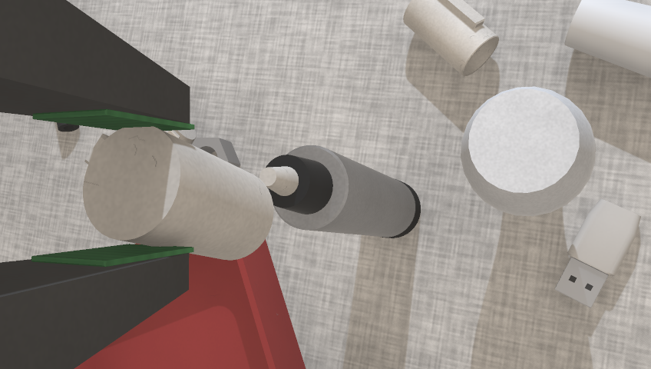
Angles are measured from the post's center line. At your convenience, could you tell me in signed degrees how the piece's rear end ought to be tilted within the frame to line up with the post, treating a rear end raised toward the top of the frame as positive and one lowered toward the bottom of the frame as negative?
-6.1°
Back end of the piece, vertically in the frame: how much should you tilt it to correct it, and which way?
6.1°, down
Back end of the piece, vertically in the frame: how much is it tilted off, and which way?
6.1°, up
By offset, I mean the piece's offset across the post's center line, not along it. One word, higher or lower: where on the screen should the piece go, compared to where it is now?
higher
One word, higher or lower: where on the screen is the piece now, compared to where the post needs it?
lower
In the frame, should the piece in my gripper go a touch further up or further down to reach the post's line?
up
